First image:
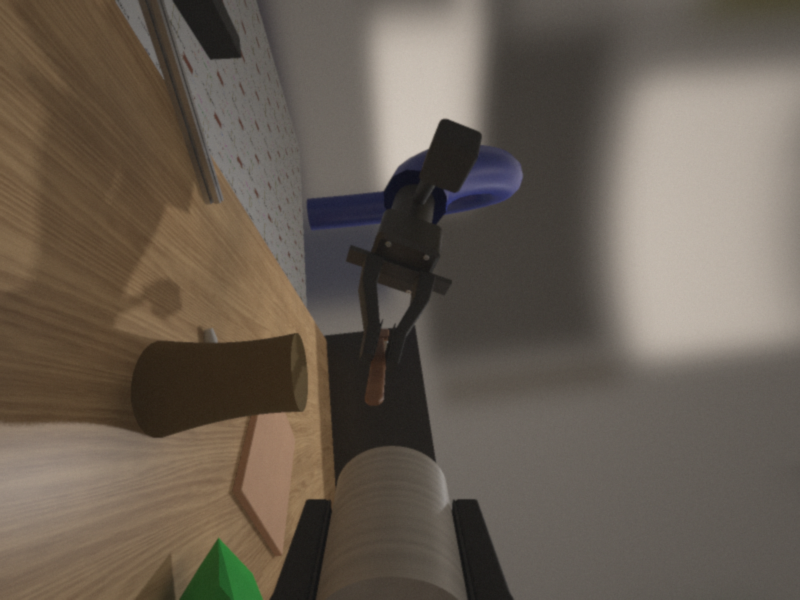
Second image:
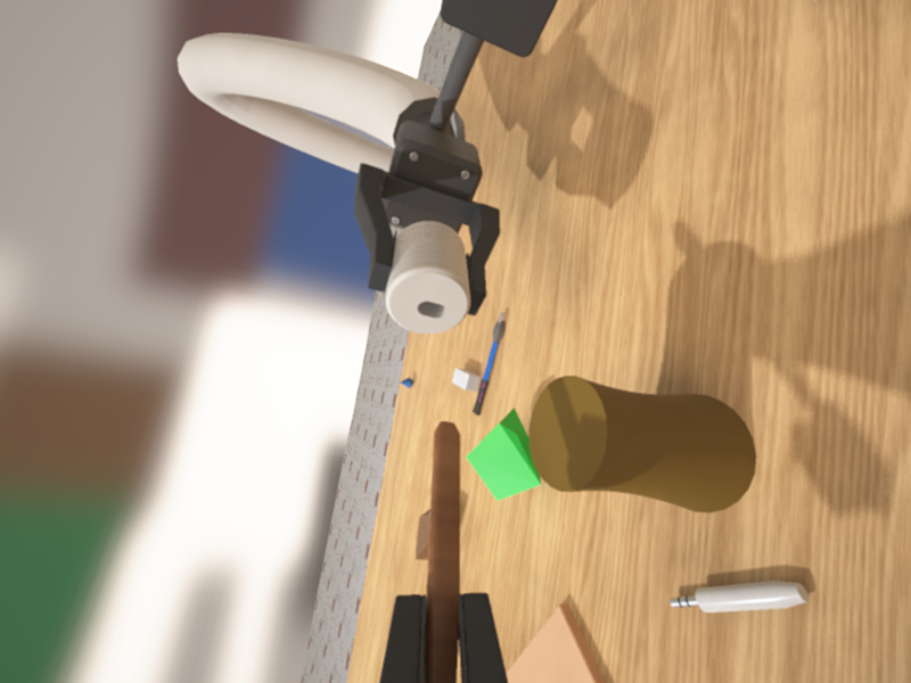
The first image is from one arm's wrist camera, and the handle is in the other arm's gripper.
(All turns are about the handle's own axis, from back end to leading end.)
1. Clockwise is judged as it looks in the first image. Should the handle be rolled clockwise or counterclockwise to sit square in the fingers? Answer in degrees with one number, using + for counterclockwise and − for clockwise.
-20
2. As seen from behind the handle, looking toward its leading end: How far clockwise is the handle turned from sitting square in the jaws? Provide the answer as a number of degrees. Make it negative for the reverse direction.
+20
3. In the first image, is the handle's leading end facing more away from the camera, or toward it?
toward
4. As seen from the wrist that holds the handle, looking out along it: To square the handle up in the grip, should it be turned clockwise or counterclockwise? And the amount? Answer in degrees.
20° counterclockwise
